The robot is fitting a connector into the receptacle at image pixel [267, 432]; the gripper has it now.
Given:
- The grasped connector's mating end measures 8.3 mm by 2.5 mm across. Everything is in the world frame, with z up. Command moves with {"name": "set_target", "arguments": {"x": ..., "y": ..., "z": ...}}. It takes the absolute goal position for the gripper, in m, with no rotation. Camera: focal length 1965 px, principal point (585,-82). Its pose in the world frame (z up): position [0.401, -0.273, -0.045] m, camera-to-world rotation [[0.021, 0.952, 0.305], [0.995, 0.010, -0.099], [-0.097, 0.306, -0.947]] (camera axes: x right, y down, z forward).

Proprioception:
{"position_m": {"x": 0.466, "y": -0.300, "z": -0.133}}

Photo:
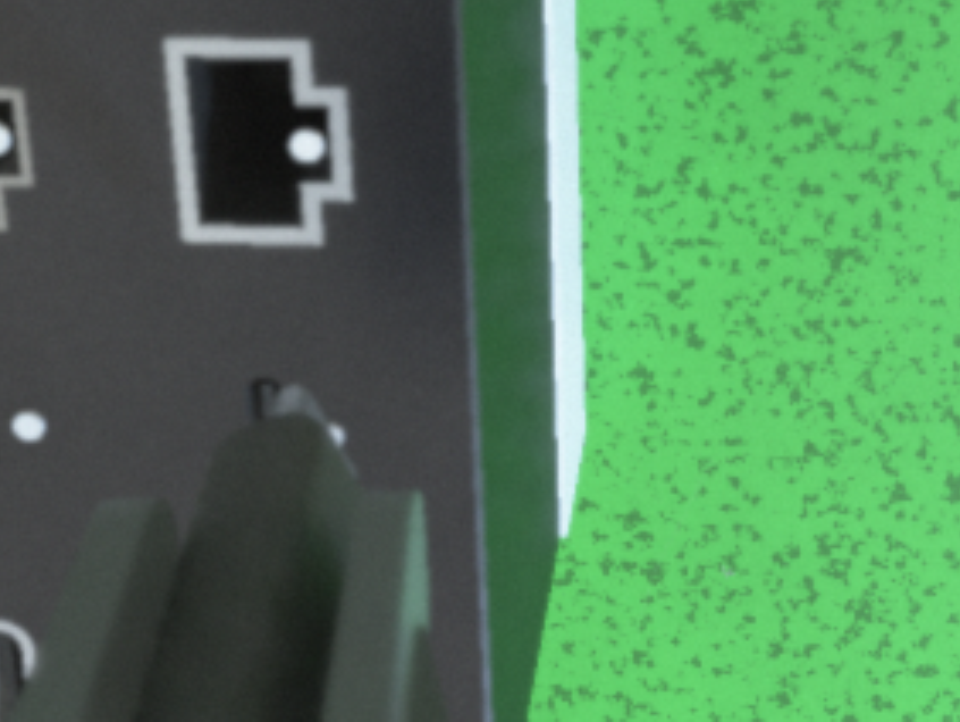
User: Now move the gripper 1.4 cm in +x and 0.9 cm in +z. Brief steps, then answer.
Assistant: Now at {"x": 0.466, "y": -0.300, "z": -0.133}
Move by {"x": 0.014, "y": 0.000, "z": 0.009}
x: 0.466 + 0.014 = 0.480
y: -0.300 + 0.000 = -0.300
z: -0.133 + 0.009 = -0.124
Answer: {"name": "set_target", "arguments": {"x": 0.480, "y": -0.300, "z": -0.124}}

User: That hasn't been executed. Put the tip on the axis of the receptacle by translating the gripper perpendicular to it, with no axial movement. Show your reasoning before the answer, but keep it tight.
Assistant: Now at {"x": 0.466, "y": -0.300, "z": -0.133}
Move by {"x": 0.006, "y": -0.006, "z": 0.000}
x: 0.466 + 0.006 = 0.472
y: -0.300 - 0.006 = -0.306
z: -0.133 + 0.000 = -0.133
Answer: {"name": "set_target", "arguments": {"x": 0.472, "y": -0.306, "z": -0.133}}
